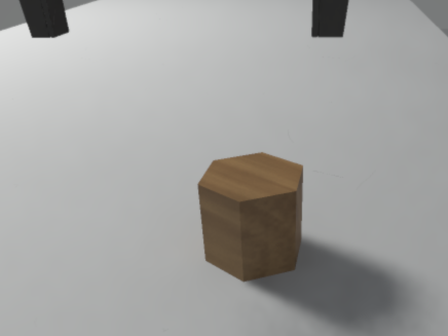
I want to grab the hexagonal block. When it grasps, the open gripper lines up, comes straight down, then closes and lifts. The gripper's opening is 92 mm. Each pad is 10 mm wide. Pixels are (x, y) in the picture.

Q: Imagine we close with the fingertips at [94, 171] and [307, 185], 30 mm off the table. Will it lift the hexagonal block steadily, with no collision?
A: Yes
